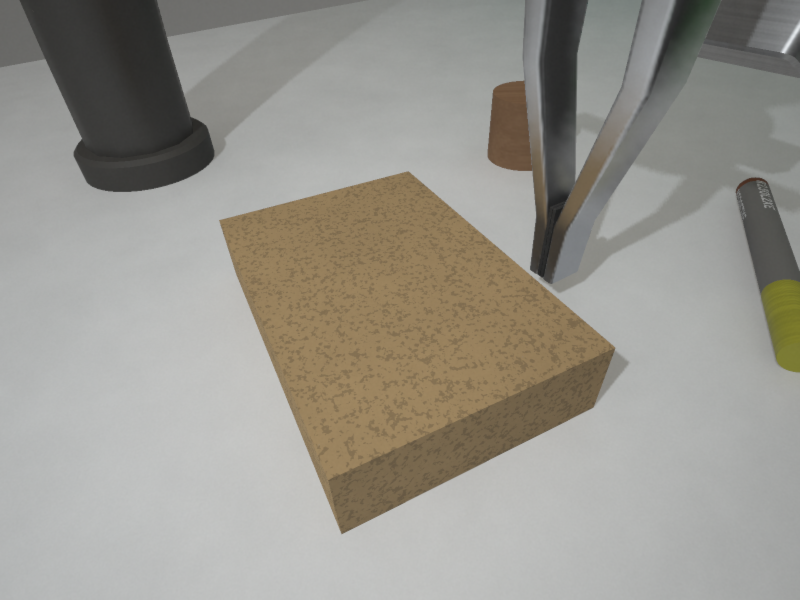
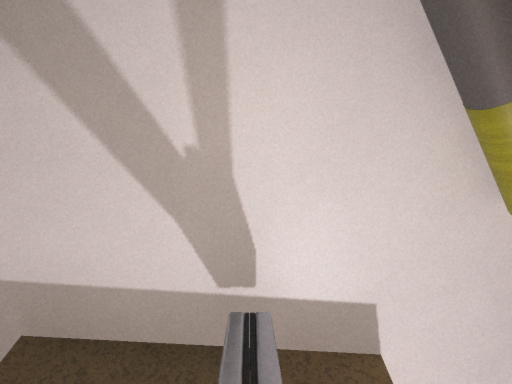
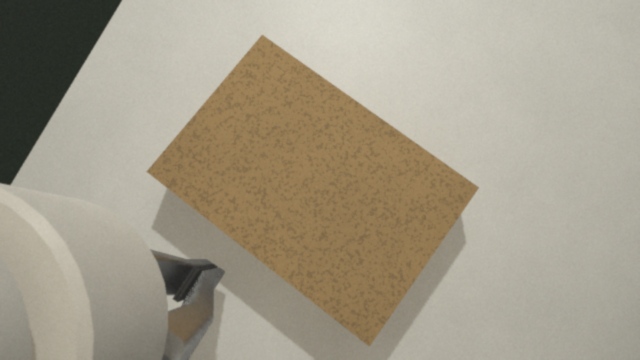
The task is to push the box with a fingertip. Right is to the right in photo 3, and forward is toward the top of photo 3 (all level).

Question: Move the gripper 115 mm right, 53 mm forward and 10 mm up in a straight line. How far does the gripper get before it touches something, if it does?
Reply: About 21 mm
